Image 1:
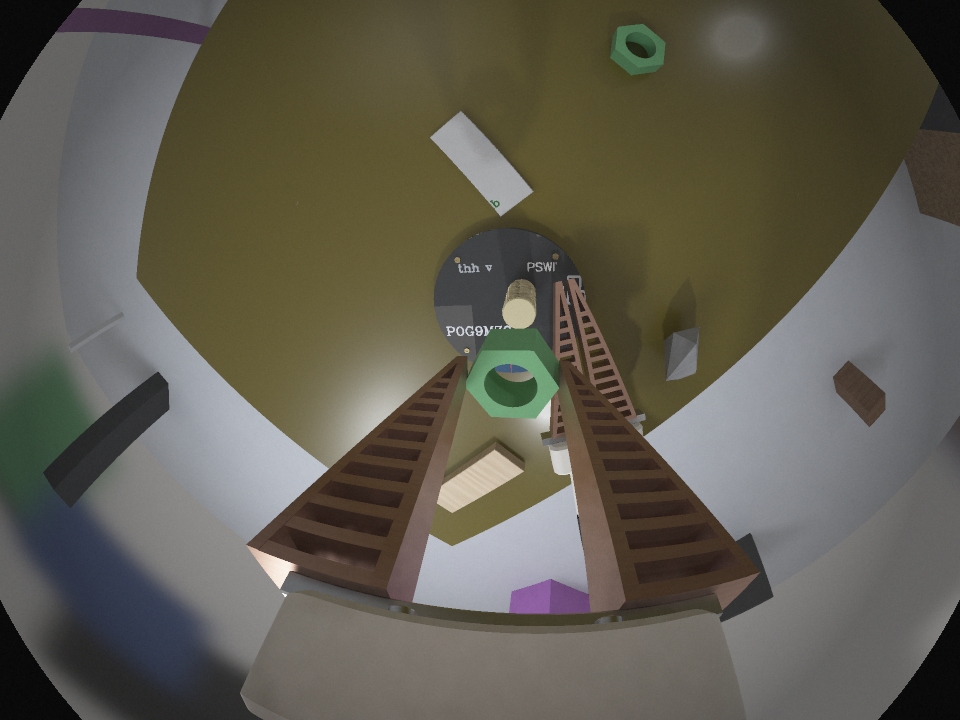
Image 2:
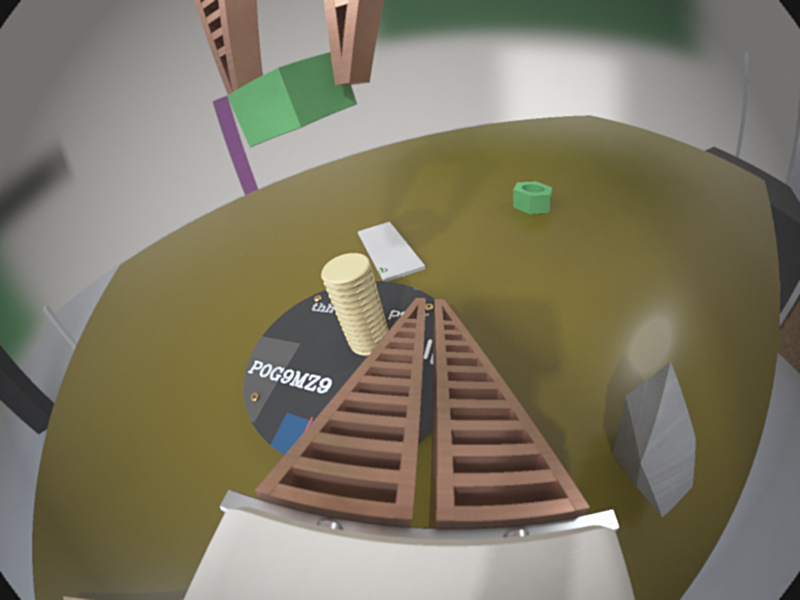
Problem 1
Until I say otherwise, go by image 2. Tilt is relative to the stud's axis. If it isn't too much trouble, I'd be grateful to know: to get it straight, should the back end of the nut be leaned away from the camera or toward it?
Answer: Away
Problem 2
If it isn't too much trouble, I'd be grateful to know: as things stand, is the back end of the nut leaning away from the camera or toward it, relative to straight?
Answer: Toward
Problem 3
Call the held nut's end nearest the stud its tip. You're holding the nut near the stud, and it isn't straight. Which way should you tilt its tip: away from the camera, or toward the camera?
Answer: toward
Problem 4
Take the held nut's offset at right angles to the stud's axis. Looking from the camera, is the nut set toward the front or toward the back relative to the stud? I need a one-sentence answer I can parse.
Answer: It is set toward the front.
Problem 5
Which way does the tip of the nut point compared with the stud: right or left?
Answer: Right
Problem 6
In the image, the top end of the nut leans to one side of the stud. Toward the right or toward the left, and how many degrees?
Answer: Toward the left, 6°
